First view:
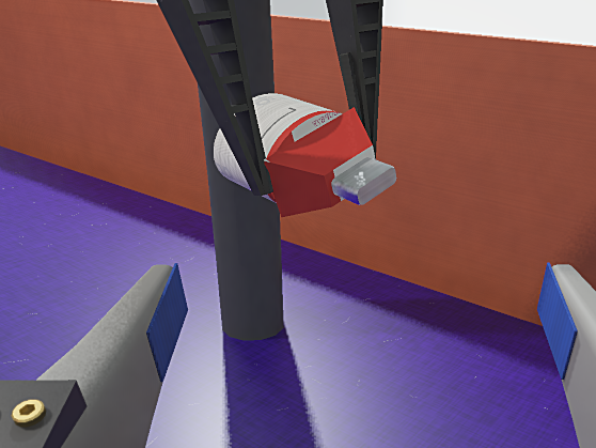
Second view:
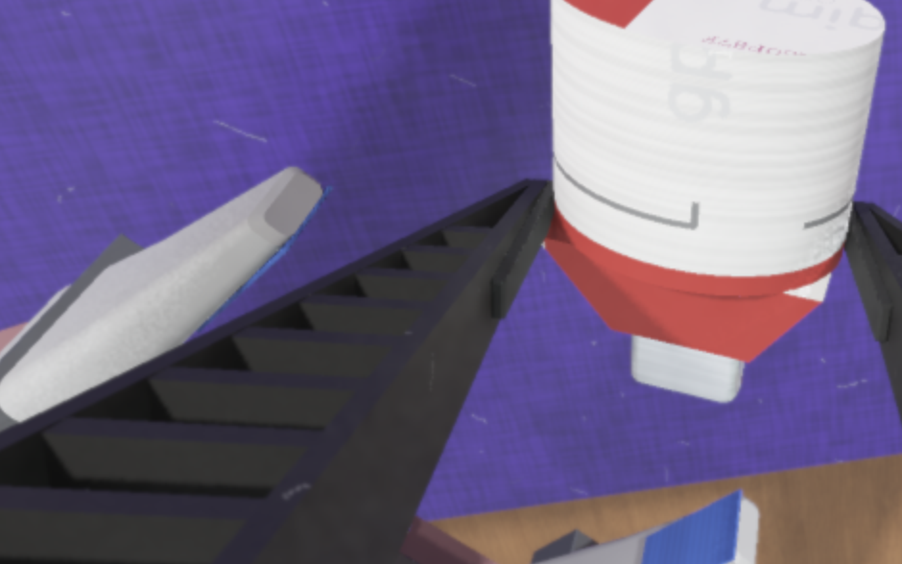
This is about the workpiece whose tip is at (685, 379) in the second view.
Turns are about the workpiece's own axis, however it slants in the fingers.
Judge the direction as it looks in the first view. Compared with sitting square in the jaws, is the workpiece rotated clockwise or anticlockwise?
Anticlockwise
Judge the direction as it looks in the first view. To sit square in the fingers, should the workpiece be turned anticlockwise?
No
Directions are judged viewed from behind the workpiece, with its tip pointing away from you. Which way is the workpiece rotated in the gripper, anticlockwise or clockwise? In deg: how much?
Clockwise, 14°
